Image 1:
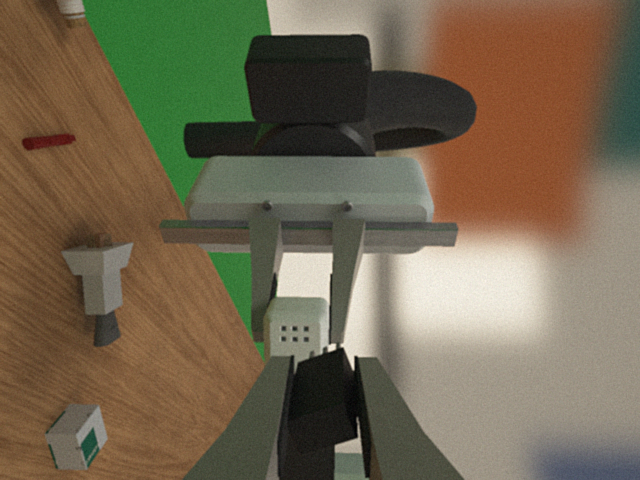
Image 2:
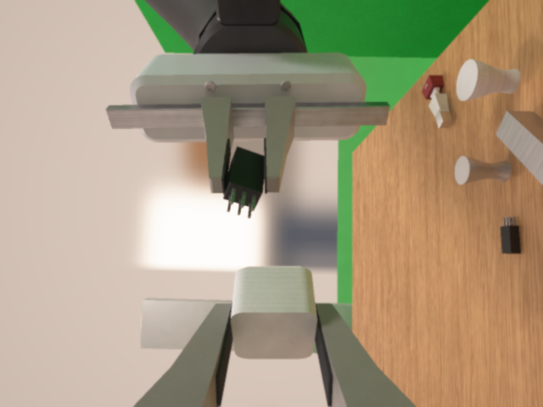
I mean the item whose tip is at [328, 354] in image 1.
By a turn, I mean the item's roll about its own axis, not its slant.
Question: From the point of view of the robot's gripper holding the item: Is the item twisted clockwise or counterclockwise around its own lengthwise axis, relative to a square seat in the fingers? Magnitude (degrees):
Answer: Counterclockwise, 22 degrees

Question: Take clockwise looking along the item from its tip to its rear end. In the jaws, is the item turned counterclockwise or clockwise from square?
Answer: Clockwise

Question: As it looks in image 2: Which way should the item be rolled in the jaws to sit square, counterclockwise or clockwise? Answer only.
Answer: Counterclockwise

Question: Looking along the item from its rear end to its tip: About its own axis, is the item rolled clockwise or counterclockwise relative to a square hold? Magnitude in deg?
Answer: Counterclockwise, 22 degrees
